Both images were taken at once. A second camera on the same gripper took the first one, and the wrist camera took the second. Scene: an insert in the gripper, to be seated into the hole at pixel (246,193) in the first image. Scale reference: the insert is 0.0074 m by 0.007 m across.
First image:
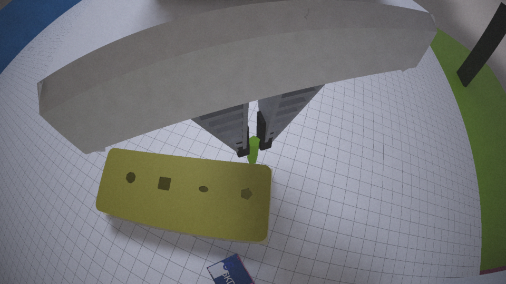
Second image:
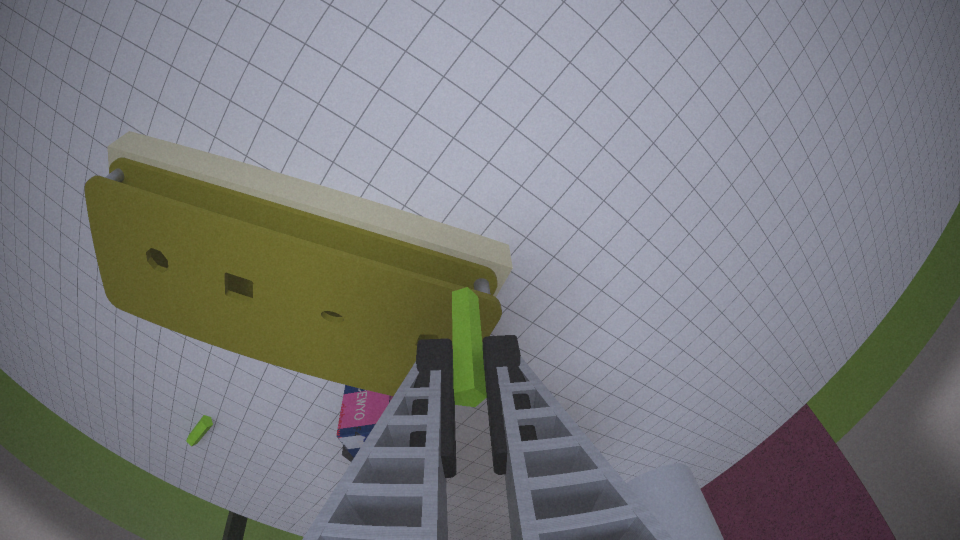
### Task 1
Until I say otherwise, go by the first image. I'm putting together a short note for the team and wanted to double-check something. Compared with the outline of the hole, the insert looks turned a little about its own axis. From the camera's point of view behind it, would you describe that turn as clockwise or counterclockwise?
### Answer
Counterclockwise
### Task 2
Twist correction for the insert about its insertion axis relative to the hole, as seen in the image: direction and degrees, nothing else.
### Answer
clockwise 24.0°
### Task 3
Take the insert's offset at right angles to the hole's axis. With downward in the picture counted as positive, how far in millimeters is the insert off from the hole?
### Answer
-24.6 mm
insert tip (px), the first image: x=252, y=159
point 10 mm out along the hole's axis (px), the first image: x=246, y=191
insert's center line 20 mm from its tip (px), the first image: x=253, y=149
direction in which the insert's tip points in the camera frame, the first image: [-0.03, 0.41, 0.91]
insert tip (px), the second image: x=463, y=297
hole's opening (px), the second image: x=428, y=342
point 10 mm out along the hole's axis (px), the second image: x=427, y=366
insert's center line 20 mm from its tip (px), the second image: x=466, y=353
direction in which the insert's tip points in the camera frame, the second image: [-0.06, -0.61, 0.79]
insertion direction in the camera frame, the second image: [-0.06, -0.61, 0.79]
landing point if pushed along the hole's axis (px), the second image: x=463, y=287
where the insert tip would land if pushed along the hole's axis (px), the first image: x=252, y=161
